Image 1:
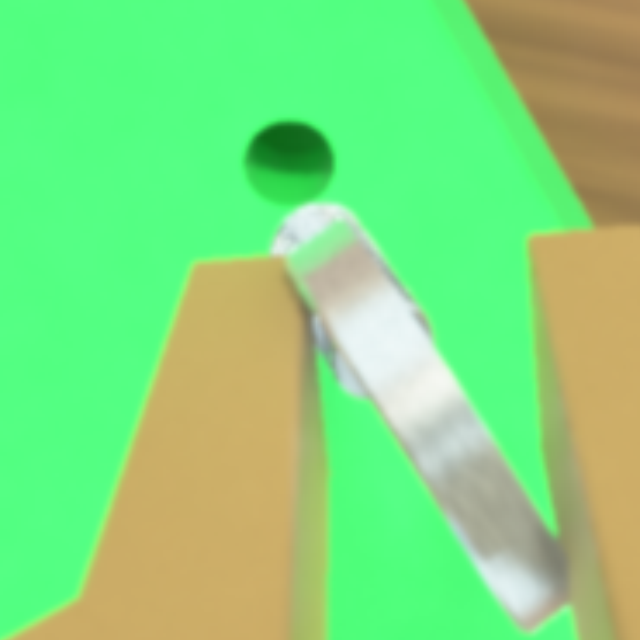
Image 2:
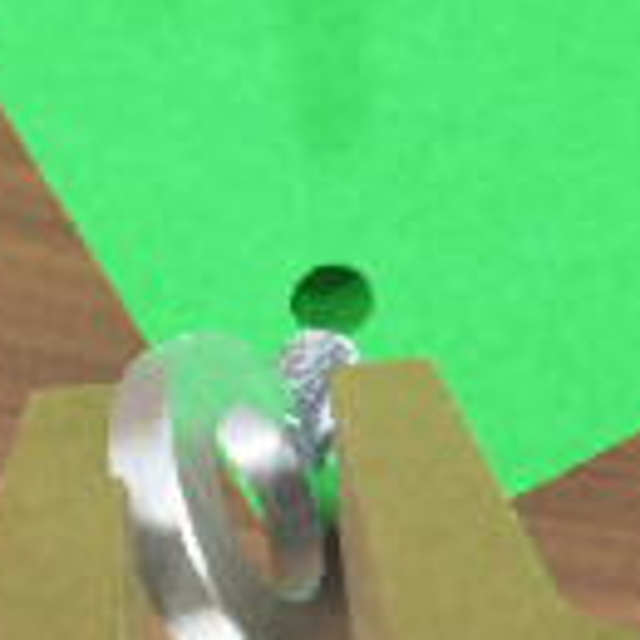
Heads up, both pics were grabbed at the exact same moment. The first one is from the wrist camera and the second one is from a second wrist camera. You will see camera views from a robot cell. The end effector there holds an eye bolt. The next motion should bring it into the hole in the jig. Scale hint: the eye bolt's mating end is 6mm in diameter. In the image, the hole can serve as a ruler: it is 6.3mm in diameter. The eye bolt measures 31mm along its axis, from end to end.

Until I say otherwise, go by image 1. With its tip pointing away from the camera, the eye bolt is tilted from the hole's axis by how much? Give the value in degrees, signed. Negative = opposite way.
+1
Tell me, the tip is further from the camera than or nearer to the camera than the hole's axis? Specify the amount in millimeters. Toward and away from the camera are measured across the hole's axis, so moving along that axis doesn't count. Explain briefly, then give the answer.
Image 1: tip at (315,247), hole at (289,163)
Image 2: tip at (321,367), hole at (332,302)
Let g be the gap along the axis, d the offset away from image 1's camera, and s the offset to the right in image 1
s ≈ 1.9 mm
In image 1 it looks 4.8 mm out along the axis: 0.39 g + 0.92 d - 0.02 s = 4.8
In image 2 it looks 4.1 mm out along the axis: 0.4 g - 0.87 d - 0.29 s = 4.1
Solving: g = 12.0 mm, d = 0.2 mm
=> Further, 0.2 mm
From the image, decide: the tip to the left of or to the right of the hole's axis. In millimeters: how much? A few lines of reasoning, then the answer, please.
Tip at (315,247), hole at (289,163)
Gap along the axis ≈ 12.1 mm
Pushed straight in, it lands at (318,167)
Its miss has a component of 29.1 px to the right
Scale that way ≈ 15.01 px/mm
Offset = 29.1 / 15.01 = 1.9 mm
=> Right, 1.9 mm
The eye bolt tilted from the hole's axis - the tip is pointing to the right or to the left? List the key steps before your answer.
Tip at (315,247)
30 mm back along its center line: (505,535)
If it were straight, that would be at (303,554)
The difference has a component of 203.2 px to the right
At about 22.85 px/mm, that's 203.2 / 22.85 = 8.9 mm
Its rear end leans asin(8.9 / 30) = 17° that way, so its tip points to the left
=> Left
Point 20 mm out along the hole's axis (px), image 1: (277,306)
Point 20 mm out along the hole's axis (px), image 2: (362,424)
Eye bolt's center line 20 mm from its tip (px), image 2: (244,512)
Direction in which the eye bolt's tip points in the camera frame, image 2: [0.30, -0.21, 0.93]
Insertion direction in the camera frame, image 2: [0.00, -0.22, 0.97]
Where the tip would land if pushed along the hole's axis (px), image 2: (306,299)
